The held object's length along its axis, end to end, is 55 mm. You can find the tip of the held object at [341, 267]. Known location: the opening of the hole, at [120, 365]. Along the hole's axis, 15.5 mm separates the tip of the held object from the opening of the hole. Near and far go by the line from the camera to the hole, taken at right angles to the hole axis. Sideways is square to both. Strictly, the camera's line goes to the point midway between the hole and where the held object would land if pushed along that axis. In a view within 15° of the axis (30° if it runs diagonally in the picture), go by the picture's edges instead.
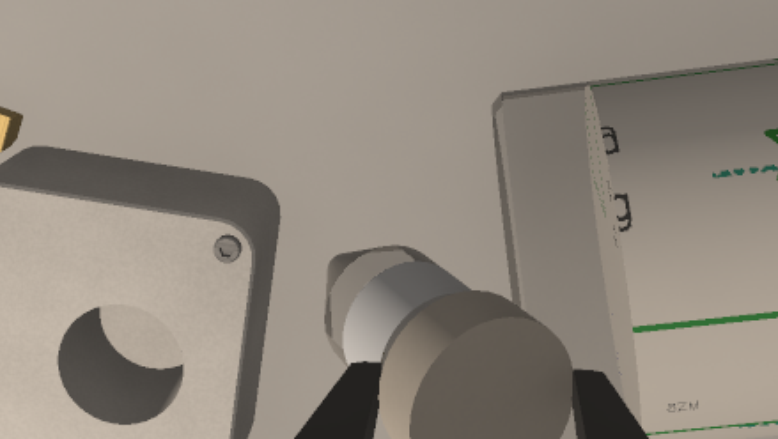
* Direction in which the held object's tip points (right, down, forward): [-0.45, -0.14, 0.88]
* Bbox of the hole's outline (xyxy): [57, 304, 183, 424]

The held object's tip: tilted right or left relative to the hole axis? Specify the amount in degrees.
26 degrees left
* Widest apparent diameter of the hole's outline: 128 px
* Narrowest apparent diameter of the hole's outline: 117 px

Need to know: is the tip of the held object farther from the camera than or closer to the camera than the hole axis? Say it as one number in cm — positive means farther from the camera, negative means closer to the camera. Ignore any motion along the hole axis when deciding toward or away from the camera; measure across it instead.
-4.62

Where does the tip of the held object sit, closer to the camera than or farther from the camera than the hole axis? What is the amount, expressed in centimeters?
4.62 cm closer
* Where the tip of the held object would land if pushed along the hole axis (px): [351, 238]
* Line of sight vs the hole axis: 31 degrees

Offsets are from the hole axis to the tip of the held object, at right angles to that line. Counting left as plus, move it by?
27.2 mm

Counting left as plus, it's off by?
-27.2 mm
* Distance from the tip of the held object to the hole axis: 5.36 cm
